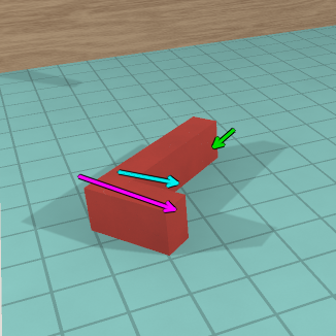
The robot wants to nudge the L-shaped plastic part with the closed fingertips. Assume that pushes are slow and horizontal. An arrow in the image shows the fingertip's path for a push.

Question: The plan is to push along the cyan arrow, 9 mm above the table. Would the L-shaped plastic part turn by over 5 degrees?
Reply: Yes
